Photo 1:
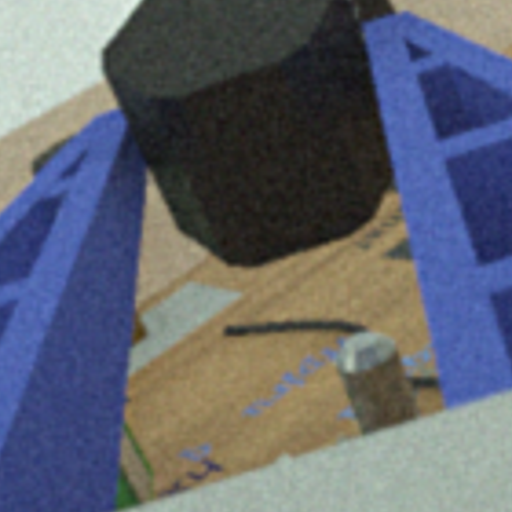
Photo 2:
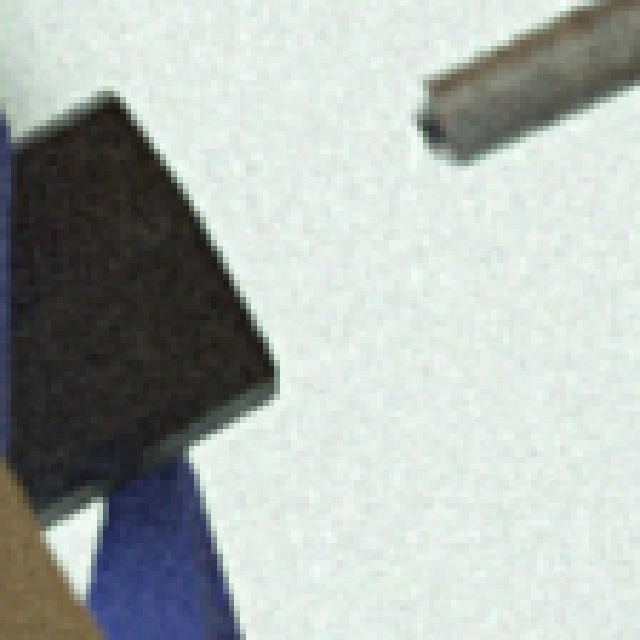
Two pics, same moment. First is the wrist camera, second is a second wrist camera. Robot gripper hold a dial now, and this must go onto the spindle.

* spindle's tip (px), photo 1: [360, 340]
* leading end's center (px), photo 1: [291, 186]
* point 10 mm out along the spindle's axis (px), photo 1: [329, 256]
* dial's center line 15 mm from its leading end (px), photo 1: [242, 69]
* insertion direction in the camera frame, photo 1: [0.33, 0.90, 0.28]
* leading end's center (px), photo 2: [197, 243]
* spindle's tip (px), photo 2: [420, 133]
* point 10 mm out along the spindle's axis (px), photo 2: [283, 197]
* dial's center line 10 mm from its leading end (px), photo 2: [71, 315]
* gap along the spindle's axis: 17.1 mm
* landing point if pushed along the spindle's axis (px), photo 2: [425, 137]
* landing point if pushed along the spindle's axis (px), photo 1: [344, 329]

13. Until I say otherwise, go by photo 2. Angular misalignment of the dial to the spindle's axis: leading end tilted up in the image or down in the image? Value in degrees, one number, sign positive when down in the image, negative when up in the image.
-5

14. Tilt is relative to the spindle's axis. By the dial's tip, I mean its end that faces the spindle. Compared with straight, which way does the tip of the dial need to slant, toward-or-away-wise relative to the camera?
Toward the camera

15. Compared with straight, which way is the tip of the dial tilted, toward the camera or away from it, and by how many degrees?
Away from the camera, 14°

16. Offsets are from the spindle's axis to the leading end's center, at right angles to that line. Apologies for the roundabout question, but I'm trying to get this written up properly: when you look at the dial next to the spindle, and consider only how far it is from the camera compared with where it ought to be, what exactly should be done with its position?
Move it closer to the camera

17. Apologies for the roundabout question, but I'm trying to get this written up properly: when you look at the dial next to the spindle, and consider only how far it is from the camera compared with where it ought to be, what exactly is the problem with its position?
It's too far from the camera
